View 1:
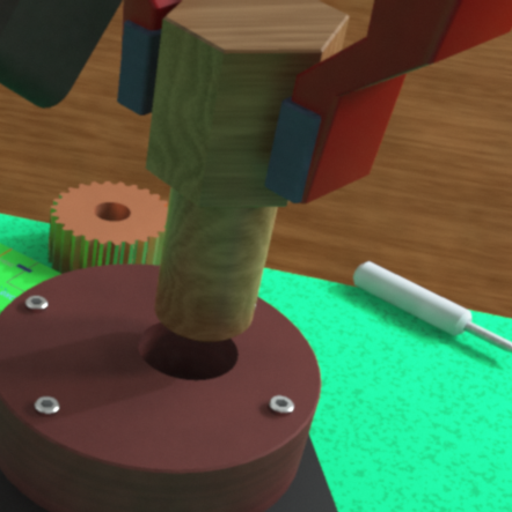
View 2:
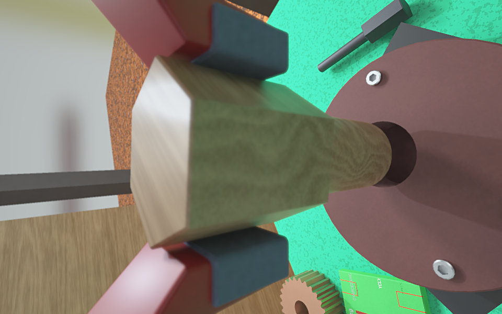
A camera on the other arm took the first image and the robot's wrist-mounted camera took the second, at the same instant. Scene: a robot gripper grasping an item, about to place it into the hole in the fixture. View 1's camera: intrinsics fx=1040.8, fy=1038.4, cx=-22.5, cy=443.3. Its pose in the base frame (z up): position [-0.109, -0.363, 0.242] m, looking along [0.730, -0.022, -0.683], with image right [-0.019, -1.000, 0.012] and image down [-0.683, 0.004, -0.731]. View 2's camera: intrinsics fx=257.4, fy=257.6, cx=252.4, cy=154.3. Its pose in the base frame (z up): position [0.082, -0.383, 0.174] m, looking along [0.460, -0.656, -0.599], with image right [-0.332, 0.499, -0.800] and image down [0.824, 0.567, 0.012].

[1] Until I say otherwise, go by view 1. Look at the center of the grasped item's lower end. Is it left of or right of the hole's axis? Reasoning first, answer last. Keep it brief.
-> Tip at [202, 316], hole at [187, 348]
Gap along the axis ≈ 9.6 mm
Pushed straight in, it lands at [196, 344]
Its miss has a component of 7.7 px right
Scale that way ≈ 3.76 px/mm
Offset = 7.7 / 3.76 = 2.0 mm
So: right
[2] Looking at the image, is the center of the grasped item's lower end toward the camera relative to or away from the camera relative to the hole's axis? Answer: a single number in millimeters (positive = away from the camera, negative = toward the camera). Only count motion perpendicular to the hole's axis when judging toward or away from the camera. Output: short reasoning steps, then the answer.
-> View 1: tip at [202, 316], hole at [187, 348]
View 2: tip at [359, 154], hole at [380, 154]
Let g be the gap along the axis, d the offset away from view 1's camera, and s the offset to the right in view 1
s ≈ 2.0 mm
In view 1 it looks 9.1 mm out along the axis: 0.8 g + 0.6 d = 9.1
In view 2 it looks -0.1 mm across the axis (down is positive): 0.62 d - 0.79 s = -0.1
Solving: g = 9.6 mm, d = 2.4 mm
So: +2.4
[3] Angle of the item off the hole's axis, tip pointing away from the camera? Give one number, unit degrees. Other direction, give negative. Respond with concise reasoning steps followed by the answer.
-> If it were straight, the item would be seen about 55° from end-on
It's seen about 53° from end-on
Its back end leans 55 - 53 = 2° toward the camera, so its tip points away from the camera
So: +2
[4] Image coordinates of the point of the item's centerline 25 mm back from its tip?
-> [216, 236]
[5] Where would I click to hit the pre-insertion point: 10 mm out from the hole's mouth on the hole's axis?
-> [193, 318]
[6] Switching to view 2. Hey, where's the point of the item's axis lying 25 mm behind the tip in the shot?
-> [321, 154]
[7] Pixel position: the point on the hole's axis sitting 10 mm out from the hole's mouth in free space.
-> [367, 154]
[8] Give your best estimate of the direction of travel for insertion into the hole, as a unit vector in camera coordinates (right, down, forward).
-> [0.80, -0.01, 0.60]
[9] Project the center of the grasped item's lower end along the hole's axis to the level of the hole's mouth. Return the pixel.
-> [372, 154]
